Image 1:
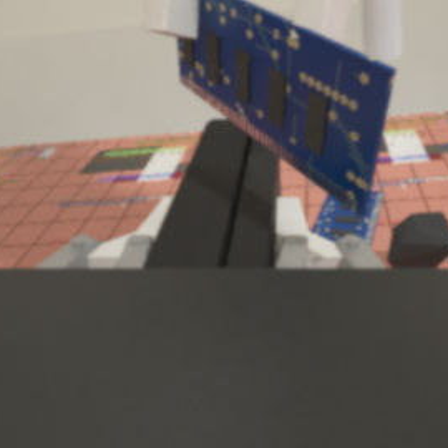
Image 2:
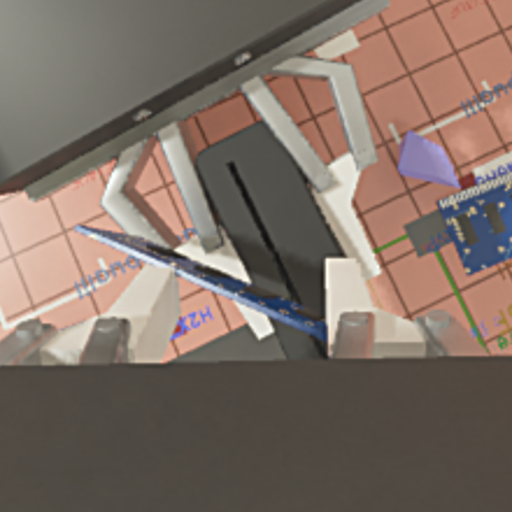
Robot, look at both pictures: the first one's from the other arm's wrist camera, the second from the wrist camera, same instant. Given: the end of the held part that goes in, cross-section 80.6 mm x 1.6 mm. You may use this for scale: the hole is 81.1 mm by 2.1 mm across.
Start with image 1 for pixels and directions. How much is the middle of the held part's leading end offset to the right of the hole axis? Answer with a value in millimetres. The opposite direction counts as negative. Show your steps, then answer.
Leading end at (255, 137), hole at (238, 187)
Gap along the axis ≈ 16.8 mm
Pushed straight in, it lands at (257, 188)
Its miss has a component of 18.4 px right
Scale that way ≈ 3.39 px/mm
Offset = 18.4 / 3.39 = 5.4 mm
Answer: 5.4
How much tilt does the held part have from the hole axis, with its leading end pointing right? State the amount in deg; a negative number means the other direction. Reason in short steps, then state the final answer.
Leading end at (255, 137)
30 mm back along its center line: (258, 35)
If it were straight, that would be at (251, 30)
The difference has a component of 5.9 px right
At about 4.04 px/mm, that's 5.9 / 4.04 = 1.5 mm
Its rear end leans asin(1.5 / 30) = 3° that way, so its leading end points left
Answer: -3
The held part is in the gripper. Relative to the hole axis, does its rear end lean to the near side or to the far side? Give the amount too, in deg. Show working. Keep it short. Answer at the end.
If it were straight, the held part would be seen about 64° from end-on
It's seen about 56° from end-on
Its rear end leans 64 - 56 = 8° to the near side, so its leading end points to the far side
Answer: 8° to the near side
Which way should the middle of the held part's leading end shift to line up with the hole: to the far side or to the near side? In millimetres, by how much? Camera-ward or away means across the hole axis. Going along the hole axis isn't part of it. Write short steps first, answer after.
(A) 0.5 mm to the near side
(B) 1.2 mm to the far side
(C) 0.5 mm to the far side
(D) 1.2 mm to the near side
Leading end at (255, 137), hole at (238, 187)
Gap along the axis ≈ 16.8 mm
Pushed straight in, it lands at (257, 188)
Its miss has a component of 2.1 px to the near side
Scale that way ≈ 1.79 px/mm
Offset = 2.1 / 1.79 = 1.2 mm
Answer: B
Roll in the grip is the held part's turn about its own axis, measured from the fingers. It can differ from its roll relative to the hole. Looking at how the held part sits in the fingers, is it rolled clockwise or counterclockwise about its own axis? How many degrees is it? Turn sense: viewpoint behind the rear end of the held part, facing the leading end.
24° clockwise
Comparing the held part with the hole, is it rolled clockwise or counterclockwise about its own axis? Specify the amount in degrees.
42° counterclockwise
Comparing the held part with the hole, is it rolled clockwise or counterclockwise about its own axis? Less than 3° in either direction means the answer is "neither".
counterclockwise
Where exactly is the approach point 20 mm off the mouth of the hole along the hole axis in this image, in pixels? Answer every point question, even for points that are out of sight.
(235, 126)
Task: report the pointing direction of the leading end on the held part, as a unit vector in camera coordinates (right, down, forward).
[-0.06, 0.83, 0.56]
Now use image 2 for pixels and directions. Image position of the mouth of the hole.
(286, 279)
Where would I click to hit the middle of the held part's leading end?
(261, 291)
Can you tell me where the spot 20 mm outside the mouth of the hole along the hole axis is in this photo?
(278, 285)
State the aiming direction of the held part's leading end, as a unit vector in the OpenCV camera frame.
[0.20, 0.20, 0.96]
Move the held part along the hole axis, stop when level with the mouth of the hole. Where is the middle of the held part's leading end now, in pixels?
(269, 286)
